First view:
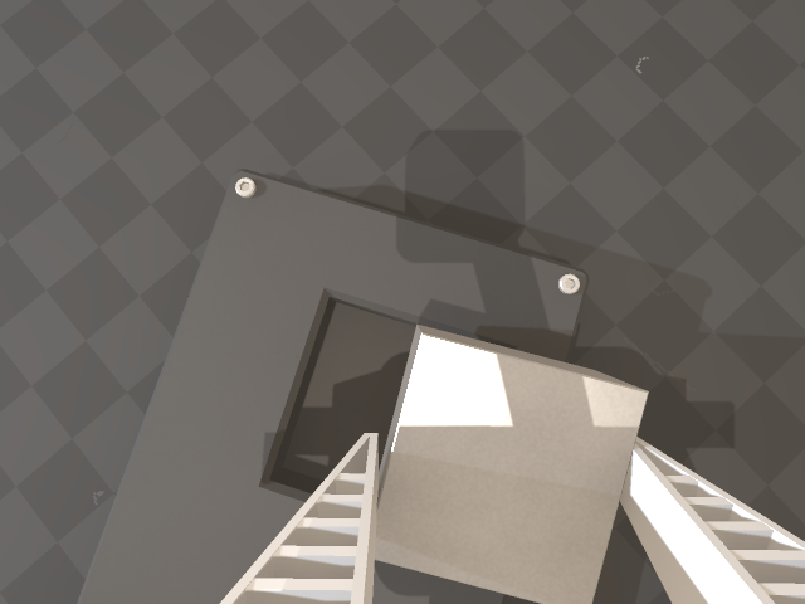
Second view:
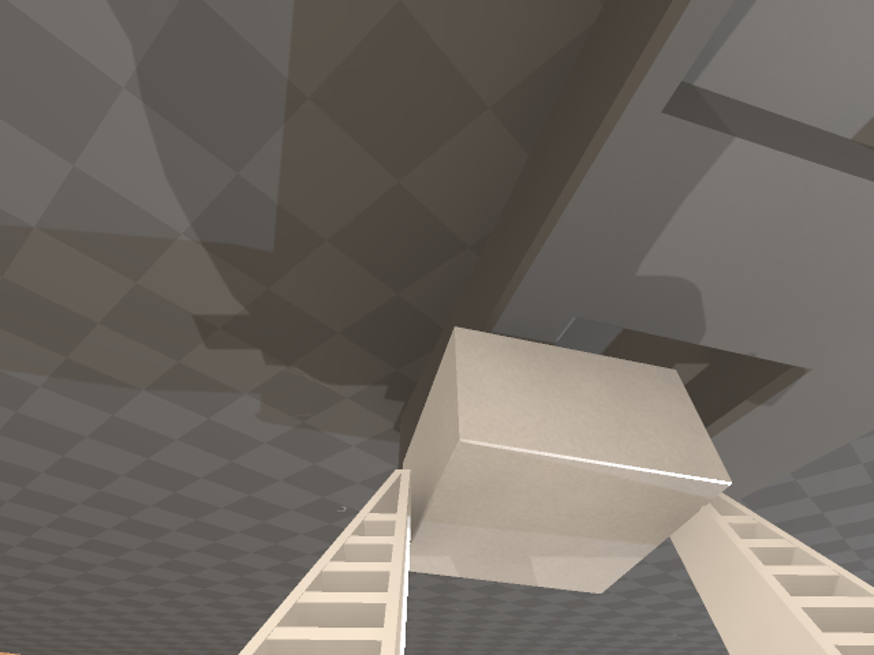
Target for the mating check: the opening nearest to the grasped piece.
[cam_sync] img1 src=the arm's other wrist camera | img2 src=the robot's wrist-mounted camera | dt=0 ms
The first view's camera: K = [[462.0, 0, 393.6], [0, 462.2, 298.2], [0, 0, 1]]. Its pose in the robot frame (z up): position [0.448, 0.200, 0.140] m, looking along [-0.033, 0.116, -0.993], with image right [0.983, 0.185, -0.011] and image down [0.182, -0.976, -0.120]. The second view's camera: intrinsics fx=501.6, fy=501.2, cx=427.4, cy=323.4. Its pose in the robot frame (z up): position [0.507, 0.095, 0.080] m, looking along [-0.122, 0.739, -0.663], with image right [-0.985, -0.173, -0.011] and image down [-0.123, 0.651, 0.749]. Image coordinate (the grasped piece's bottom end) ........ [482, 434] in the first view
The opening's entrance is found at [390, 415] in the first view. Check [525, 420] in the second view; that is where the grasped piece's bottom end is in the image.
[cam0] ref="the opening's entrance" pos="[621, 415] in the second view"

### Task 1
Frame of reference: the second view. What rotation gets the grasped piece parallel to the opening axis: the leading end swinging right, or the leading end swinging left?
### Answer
right
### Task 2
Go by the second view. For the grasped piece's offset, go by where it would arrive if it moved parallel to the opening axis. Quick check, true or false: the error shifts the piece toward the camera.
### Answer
True
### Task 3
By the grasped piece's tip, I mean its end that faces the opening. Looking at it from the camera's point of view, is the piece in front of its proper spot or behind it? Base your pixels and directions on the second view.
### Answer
front
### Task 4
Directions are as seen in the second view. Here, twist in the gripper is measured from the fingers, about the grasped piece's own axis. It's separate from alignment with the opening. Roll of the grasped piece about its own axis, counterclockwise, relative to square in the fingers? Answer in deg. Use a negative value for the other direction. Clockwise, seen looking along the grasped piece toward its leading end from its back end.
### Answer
-14
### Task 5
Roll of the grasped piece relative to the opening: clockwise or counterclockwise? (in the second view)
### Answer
counterclockwise
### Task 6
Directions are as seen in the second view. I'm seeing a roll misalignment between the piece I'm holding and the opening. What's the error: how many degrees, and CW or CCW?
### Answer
3° CCW
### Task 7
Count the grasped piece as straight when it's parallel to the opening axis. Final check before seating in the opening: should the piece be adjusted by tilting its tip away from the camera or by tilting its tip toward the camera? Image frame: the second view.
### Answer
It should be adjusted by tilting its tip 7° toward the camera.
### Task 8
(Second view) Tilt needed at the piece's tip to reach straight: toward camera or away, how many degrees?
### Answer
Toward, 7°
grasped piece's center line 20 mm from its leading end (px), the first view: [500, 465]
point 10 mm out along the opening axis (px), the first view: [389, 421]
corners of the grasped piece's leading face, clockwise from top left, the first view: [416, 324], [594, 369], [547, 545], [371, 499]
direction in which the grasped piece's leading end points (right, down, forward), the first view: [0.01, -0.01, 1.00]
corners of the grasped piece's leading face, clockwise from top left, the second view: [454, 325], [675, 368], [576, 488], [402, 462]
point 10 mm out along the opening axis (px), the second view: [632, 456]
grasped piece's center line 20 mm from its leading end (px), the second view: [540, 506]
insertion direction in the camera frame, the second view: [0.01, -0.75, 0.66]
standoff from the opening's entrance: 3.8 mm
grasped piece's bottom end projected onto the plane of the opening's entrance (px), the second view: [523, 404]
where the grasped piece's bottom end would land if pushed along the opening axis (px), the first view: [479, 432]
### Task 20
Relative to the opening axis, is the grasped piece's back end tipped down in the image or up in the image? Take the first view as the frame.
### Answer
down
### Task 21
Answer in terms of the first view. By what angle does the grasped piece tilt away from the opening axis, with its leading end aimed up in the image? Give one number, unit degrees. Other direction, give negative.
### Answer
8
